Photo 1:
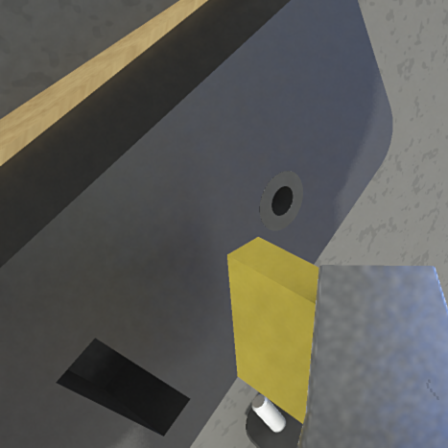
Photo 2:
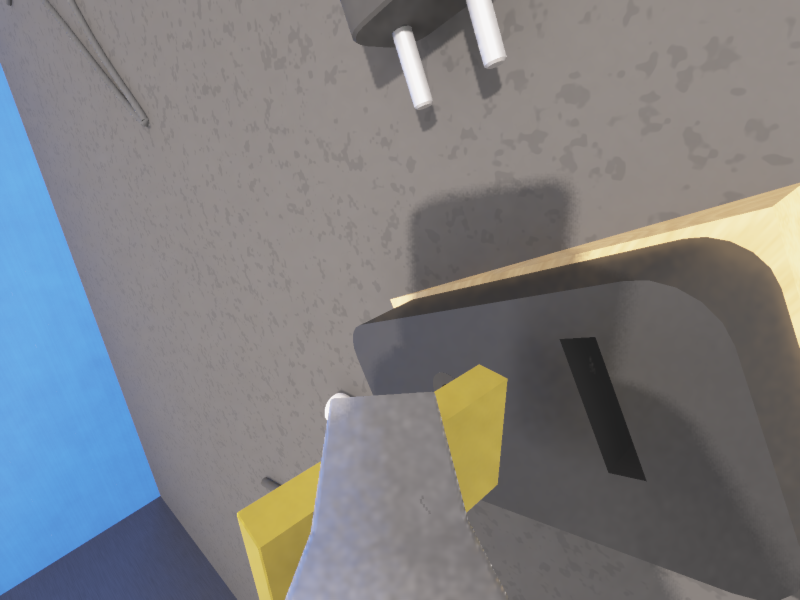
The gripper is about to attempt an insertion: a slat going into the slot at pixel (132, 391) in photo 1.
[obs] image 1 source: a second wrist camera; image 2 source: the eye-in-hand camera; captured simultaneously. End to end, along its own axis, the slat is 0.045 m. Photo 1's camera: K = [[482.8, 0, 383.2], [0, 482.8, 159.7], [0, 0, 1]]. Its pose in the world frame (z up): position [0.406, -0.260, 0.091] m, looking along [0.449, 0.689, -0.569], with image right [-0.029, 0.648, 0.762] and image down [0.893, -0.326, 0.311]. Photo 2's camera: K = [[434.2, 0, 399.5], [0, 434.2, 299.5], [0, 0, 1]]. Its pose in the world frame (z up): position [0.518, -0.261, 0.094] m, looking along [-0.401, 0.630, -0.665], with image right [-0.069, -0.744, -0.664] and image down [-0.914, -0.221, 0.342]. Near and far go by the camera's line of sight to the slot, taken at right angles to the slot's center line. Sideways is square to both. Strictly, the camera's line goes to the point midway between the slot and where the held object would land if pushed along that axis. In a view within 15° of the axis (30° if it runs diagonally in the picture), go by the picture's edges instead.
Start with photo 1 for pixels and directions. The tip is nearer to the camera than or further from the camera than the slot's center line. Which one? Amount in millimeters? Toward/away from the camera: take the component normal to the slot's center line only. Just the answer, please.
further, 0.7 mm

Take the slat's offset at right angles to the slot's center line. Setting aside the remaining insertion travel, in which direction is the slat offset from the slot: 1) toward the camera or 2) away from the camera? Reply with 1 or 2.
2

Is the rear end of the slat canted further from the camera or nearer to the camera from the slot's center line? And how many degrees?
further, 3°

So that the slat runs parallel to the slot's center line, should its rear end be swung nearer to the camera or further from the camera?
nearer

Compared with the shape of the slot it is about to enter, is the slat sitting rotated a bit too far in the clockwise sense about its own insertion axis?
Yes

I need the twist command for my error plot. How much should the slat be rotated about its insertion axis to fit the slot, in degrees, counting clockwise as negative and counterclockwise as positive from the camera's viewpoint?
27°

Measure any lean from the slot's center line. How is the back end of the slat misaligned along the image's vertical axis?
Tilted down

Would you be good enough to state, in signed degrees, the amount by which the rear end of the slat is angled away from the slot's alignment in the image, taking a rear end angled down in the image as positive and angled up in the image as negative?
+3°

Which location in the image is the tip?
[246, 308]

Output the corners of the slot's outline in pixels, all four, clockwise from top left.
[95, 337], [190, 398], [163, 436], [55, 382]

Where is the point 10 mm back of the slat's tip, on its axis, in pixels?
[292, 337]

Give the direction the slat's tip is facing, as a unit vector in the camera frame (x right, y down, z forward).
[-0.83, -0.28, 0.48]

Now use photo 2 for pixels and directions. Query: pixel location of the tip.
[489, 426]

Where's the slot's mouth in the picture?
[602, 408]

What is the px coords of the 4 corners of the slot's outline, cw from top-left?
[559, 339], [595, 336], [646, 481], [608, 472]

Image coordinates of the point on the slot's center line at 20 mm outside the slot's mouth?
[528, 482]

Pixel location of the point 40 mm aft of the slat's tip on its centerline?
[298, 571]

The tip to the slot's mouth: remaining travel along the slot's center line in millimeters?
8.7 mm

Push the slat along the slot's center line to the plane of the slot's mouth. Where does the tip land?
[518, 402]

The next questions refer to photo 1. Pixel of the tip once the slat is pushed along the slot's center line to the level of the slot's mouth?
[210, 290]

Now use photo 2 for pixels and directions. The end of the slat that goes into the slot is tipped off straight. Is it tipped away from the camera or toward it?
away

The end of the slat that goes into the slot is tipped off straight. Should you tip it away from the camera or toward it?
toward
